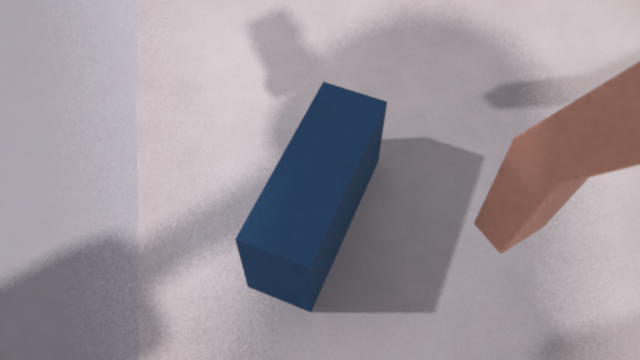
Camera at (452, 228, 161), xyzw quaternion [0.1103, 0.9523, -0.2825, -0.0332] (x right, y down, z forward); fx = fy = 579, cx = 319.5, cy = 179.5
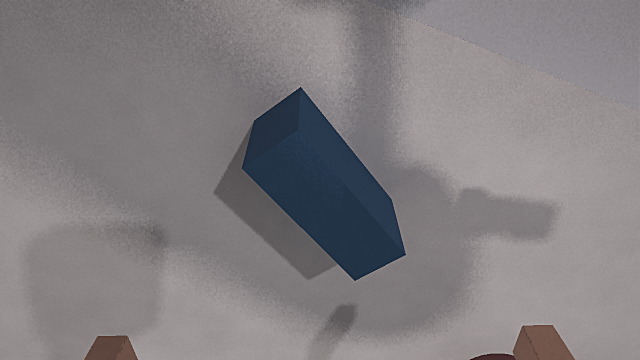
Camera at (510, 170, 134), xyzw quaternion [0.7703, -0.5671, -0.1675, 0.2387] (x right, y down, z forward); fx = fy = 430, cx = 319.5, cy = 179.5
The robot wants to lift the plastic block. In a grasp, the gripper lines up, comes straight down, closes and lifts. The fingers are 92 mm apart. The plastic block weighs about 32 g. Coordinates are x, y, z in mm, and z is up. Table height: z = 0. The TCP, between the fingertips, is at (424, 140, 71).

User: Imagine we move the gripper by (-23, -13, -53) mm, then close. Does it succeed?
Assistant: No.

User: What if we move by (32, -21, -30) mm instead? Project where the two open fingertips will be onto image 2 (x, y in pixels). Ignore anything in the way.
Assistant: (262, 193) and (608, 184)

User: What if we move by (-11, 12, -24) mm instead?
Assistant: (117, 291) and (429, 284)

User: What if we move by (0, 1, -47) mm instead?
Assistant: (179, 222) and (458, 215)

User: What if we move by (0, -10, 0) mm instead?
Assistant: (176, 356) and (553, 346)

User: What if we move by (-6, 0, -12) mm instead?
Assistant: (147, 321) and (488, 313)
